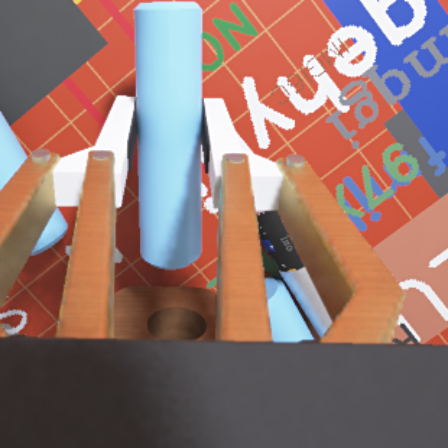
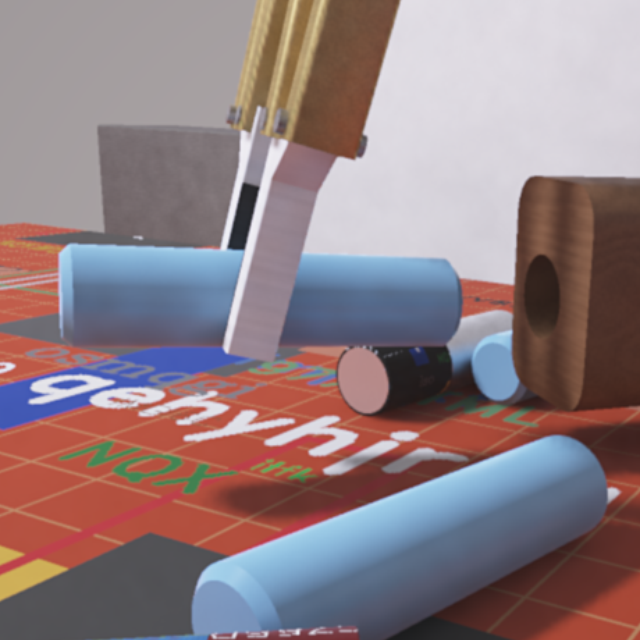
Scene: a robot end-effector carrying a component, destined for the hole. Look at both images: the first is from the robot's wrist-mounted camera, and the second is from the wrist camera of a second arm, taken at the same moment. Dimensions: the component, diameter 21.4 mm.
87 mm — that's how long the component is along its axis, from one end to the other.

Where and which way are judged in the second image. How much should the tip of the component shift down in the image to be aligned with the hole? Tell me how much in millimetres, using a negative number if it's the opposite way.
-0.6
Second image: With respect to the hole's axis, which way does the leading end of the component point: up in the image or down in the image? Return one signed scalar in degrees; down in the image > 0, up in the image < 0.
3
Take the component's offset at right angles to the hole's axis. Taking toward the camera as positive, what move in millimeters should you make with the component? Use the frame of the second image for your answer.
-2.6 mm
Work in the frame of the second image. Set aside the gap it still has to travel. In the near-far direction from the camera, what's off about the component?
It's too near the camera.
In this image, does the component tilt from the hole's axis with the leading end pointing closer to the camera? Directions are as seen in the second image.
no
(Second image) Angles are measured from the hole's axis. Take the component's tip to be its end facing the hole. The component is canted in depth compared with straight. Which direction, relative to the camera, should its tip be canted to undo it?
Toward the camera
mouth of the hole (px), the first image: (176,324)
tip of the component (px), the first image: (170,256)
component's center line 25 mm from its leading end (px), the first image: (170,189)
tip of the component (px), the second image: (449,302)
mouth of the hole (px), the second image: (541,296)
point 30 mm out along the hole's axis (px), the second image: (430,300)
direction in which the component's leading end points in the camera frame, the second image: [0.91, -0.03, 0.42]
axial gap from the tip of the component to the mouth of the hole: 26.1 mm
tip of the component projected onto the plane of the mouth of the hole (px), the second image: (545,299)
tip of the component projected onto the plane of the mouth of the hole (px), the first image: (169,323)
